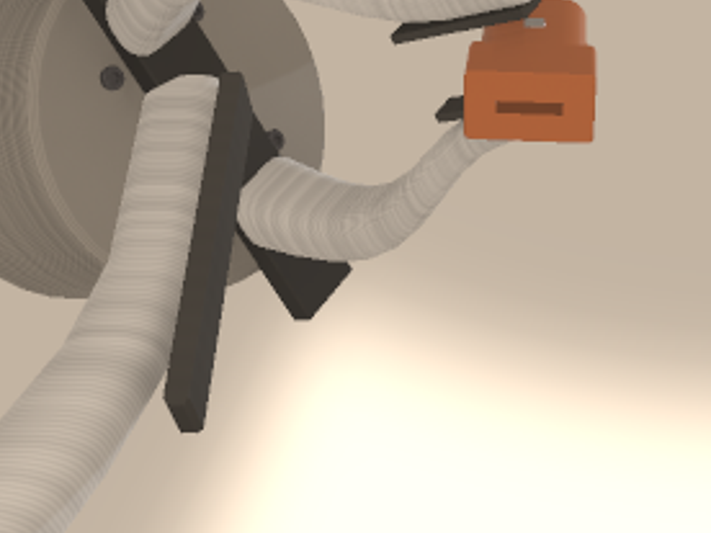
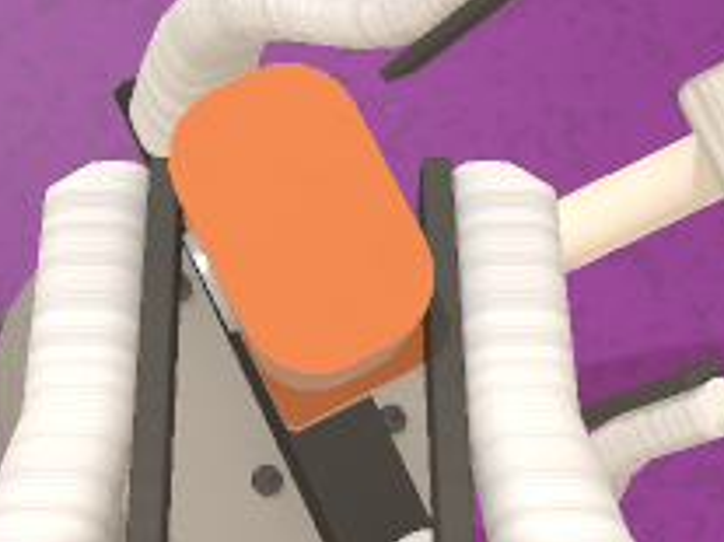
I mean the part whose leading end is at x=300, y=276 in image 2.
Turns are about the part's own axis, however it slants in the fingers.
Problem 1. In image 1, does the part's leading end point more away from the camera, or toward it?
Toward

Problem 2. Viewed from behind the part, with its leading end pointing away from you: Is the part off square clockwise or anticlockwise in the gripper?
Anticlockwise

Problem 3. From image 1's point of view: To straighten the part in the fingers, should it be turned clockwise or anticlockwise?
Anticlockwise

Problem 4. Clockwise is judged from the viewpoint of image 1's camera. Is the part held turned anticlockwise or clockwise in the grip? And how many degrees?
27° clockwise
